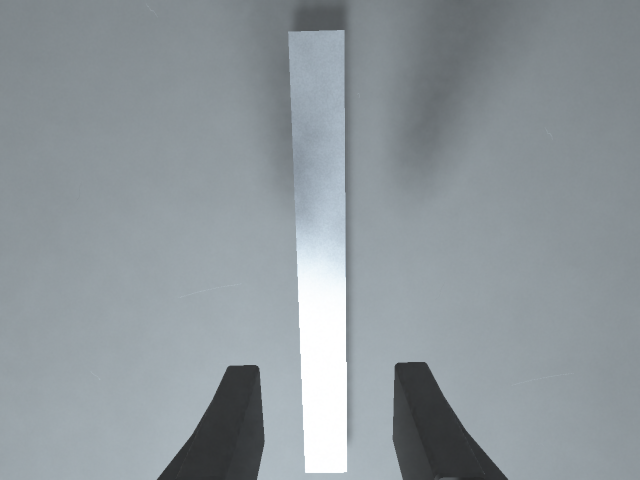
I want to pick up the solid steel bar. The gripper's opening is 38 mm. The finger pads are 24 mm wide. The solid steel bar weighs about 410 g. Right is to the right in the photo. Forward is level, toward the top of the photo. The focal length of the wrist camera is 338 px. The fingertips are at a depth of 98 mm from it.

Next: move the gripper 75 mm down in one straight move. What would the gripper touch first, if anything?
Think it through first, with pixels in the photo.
Path of the gripper's tip: (327, 404) to (325, 300)
Height above the table: 69 mm to -7 mm
After 69 mm, a finger hits the table at (381, 279).
Answer: The table
